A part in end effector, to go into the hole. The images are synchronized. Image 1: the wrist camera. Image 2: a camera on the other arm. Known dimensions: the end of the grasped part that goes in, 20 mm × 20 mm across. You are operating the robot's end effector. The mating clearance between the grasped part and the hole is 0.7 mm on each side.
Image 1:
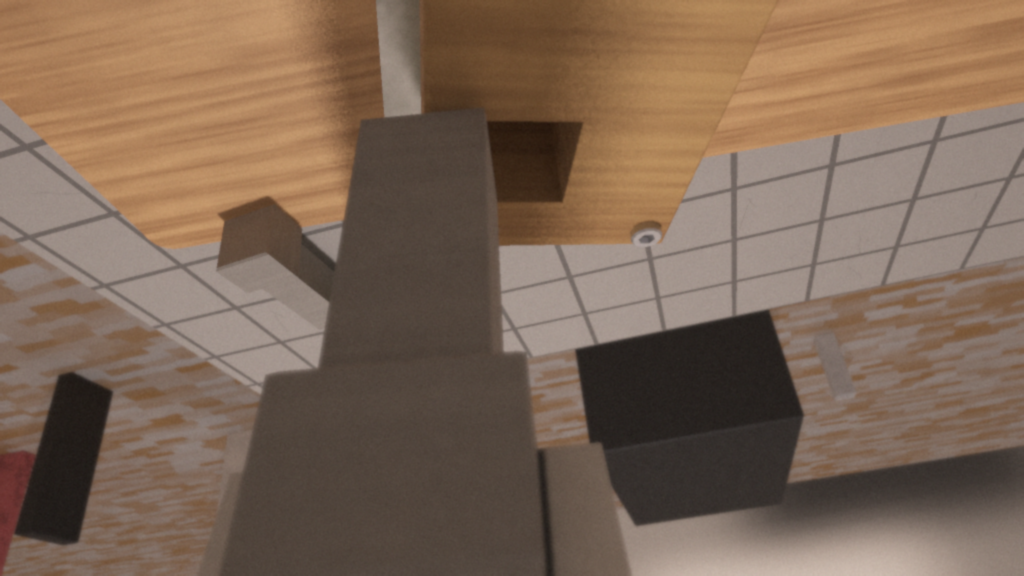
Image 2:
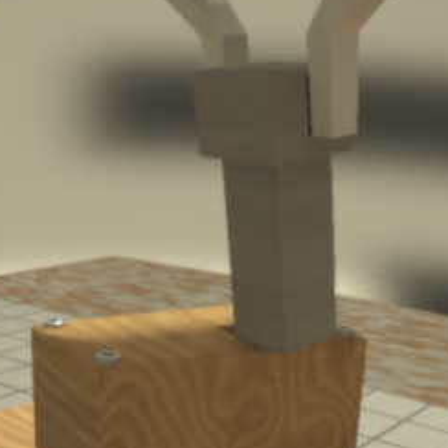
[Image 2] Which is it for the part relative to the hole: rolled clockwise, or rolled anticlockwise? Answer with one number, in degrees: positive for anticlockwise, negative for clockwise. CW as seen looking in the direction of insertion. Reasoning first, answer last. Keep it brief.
Across its leading end, its midline runs from (261, 347) to (308, 327)
Matched to the hole, that would run from (257, 345) to (311, 329)
So it's rolled about 10° anticlockwise
Final answer: 10

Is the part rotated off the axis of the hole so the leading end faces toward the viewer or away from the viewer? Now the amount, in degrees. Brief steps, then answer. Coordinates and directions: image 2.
If it were straight, the part would be seen about 76° from end-on
It's seen about 67° from end-on
Its tail end leans 76 - 67 = 9° toward the viewer, so its leading end points away from the viewer
Final answer: 9° away

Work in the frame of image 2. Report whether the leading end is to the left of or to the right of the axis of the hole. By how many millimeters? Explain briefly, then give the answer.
Leading end at (285, 337), hole at (265, 331)
Gap along the axis ≈ 2.2 mm
Pushed straight in, it lands at (284, 344)
Its miss has a component of 19.9 px to the right
Scale that way ≈ 3.46 px/mm
Offset = 19.9 / 3.46 = 5.8 mm
Final answer: 5.8 mm right

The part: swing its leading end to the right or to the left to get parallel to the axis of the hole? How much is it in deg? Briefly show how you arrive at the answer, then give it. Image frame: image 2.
Leading end at (285, 337)
50 mm back along its center line: (276, 159)
If it were straight, that would be at (294, 156)
The difference has a component of 18.1 px to the left
At about 3.81 px/mm, that's 18.1 / 3.81 = 4.8 mm
Its tail end leans asin(4.8 / 50) = 6° that way, so its leading end points to the right
Final answer: 6° left

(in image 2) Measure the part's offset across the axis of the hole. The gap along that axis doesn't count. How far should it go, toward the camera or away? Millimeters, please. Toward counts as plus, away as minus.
-14.0 mm

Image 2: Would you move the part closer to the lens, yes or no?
No

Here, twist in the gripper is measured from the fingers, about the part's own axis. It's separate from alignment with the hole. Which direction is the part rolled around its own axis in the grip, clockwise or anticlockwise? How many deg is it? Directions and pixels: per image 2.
0°
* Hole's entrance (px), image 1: (514, 164)
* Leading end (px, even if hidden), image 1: (433, 160)
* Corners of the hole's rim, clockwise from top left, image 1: (457, 120), (583, 121), (562, 202), (453, 202)
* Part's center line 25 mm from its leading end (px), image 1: (427, 265)
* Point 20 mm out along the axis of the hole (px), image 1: (525, 255)
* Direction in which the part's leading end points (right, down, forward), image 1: [-0.04, -0.75, 0.66]
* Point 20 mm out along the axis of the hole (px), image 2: (269, 264)
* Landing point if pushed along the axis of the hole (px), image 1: (432, 150)
